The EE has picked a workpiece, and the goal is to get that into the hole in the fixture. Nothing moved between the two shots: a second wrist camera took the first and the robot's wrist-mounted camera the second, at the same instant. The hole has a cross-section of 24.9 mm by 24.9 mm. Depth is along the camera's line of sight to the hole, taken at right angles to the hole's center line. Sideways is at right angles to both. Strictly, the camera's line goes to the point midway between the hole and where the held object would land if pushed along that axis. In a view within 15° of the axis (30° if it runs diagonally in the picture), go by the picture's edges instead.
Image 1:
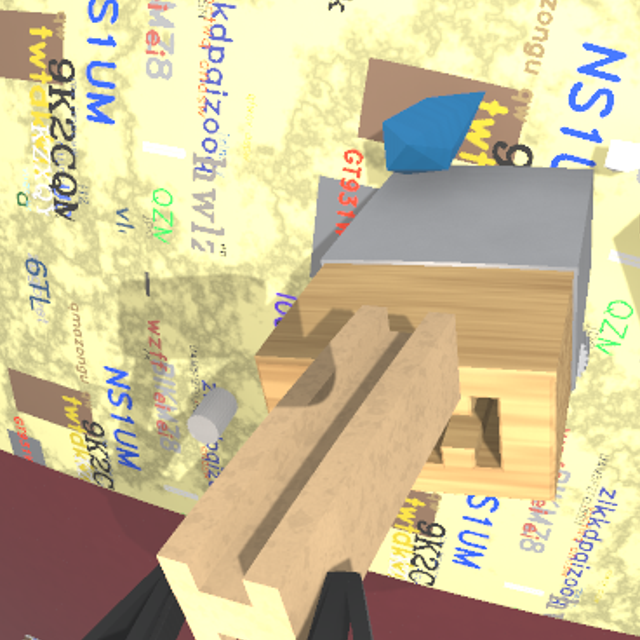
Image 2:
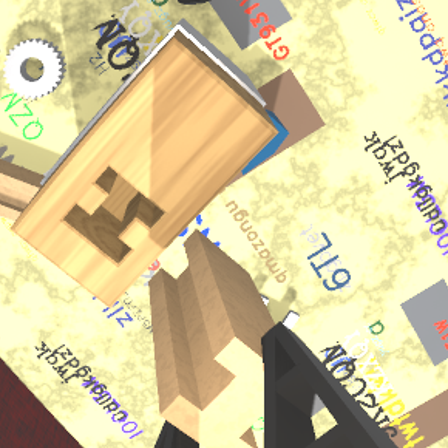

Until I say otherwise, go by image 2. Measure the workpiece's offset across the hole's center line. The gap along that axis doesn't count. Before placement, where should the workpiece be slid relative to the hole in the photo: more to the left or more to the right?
It should be slid more to the left.
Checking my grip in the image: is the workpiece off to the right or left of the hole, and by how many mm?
Right, 32 mm
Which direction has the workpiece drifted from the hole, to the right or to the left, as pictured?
It has drifted to the right.
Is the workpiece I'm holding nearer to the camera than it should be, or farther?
It's farther than it should be.
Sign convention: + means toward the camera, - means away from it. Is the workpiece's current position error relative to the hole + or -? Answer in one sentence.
The error is -.
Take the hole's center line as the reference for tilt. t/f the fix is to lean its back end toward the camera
false
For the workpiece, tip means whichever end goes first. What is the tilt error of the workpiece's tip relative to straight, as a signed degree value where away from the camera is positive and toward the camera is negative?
+5°
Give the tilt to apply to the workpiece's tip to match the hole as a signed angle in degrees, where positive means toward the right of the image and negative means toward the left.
+4°
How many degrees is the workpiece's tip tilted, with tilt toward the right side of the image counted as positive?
-4°
